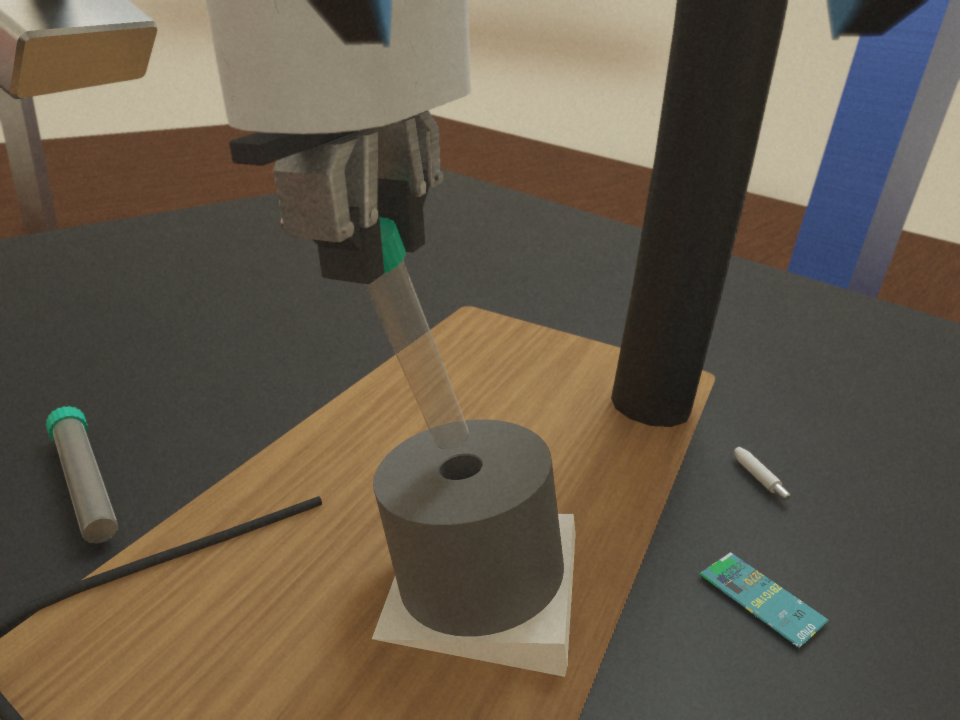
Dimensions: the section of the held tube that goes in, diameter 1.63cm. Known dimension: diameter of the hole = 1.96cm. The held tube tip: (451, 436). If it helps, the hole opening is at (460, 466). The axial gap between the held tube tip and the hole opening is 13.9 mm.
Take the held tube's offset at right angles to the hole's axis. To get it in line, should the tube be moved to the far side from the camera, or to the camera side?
To the camera side, 4.0 mm.
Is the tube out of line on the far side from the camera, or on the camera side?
On the far side from the camera, 4.0 mm.
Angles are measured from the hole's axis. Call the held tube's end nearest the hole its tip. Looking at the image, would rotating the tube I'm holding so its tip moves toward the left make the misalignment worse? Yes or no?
No
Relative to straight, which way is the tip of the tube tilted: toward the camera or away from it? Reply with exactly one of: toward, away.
away
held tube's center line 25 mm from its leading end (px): (436, 399)
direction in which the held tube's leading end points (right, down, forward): [0.23, 0.71, 0.66]
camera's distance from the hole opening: 32.9 cm
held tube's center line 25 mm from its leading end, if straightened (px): (442, 388)
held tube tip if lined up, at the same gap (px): (455, 440)
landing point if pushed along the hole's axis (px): (456, 462)
